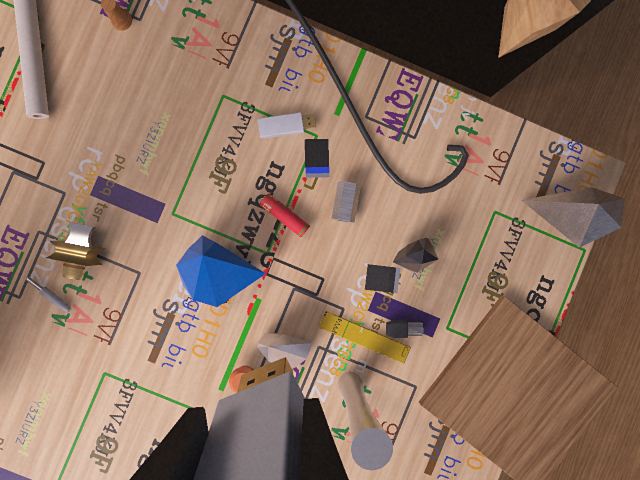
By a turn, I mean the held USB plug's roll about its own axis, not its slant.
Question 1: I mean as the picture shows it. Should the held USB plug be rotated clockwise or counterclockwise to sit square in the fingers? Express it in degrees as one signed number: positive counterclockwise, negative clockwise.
-18.6
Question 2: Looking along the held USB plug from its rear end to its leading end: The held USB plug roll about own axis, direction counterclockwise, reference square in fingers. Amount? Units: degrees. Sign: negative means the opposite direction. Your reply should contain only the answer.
+18.6
